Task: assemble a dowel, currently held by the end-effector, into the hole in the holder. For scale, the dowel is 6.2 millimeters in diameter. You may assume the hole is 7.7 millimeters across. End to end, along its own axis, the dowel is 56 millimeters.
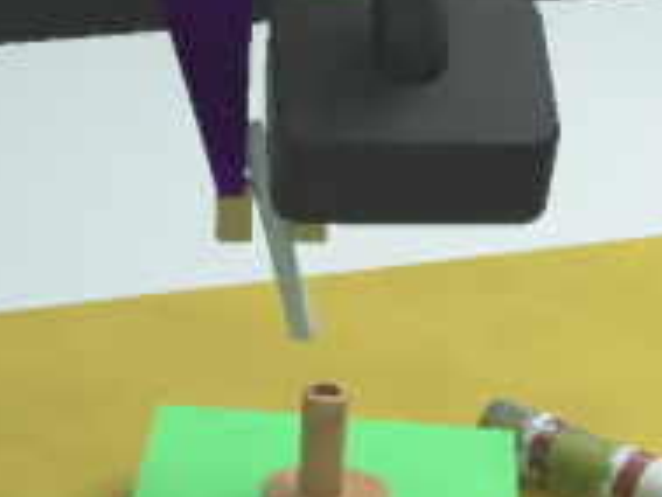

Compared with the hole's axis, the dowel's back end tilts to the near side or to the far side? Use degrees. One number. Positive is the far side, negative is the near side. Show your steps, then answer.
If it were straight, the dowel would be seen about 65° from end-on
It's seen about 68° from end-on
Its back end leans 68 - 65 = 3° to the far side, so its bottom points to the near side
=> 3
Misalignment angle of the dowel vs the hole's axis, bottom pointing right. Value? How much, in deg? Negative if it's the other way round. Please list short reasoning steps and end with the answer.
Bottom at (304, 340)
50 mm back along its center line: (256, 148)
If it were straight, that would be at (313, 147)
The difference has a component of 57.5 px left
At about 4.21 px/mm, that's 57.5 / 4.21 = 13.7 mm
Its back end leans asin(13.7 / 50) = 16° that way, so its bottom points right
=> 16
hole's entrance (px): (325, 390)
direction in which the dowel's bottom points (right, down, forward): [0.23, 0.95, 0.20]
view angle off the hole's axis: 64°
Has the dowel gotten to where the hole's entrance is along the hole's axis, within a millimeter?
no
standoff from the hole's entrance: 10.5 mm
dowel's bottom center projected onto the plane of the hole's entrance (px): (302, 380)
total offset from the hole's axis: 7.5 mm
